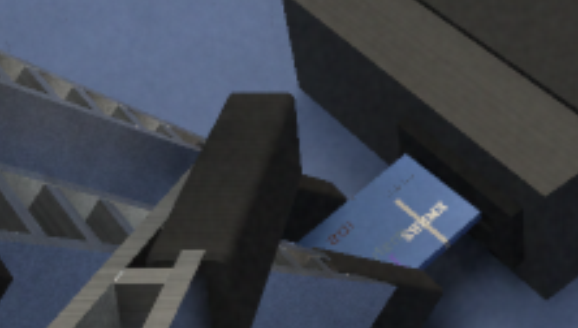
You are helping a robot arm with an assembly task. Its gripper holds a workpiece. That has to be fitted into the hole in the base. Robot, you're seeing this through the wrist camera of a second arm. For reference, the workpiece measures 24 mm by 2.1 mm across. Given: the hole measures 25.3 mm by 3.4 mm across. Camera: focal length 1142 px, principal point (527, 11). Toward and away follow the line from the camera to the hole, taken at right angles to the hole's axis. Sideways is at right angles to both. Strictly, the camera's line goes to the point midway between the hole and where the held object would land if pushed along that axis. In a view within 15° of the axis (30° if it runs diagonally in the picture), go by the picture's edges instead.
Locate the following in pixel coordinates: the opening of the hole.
(453, 194)

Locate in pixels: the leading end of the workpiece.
(443, 184)

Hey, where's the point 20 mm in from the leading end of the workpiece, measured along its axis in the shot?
(371, 245)

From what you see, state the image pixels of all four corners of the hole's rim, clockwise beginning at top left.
(416, 158), (491, 221), (492, 232), (417, 169)

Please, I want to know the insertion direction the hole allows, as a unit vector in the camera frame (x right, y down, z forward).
[0.74, -0.43, 0.52]

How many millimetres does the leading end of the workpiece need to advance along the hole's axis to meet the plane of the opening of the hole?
2.4 mm

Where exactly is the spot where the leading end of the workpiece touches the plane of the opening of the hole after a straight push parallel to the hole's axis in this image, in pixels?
(451, 179)

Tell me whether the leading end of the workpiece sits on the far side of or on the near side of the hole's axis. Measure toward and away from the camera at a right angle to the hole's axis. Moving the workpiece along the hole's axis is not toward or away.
Near side

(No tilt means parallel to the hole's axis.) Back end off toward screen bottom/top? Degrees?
Toward screen bottom, 7°

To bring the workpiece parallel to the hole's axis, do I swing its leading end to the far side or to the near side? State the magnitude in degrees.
Far side, 6°

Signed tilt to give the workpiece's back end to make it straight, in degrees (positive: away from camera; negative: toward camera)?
-6°

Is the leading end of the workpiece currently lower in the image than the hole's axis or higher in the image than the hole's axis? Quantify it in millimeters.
Higher, 2.9 mm

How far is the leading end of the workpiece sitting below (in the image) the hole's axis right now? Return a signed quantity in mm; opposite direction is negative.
-2.9
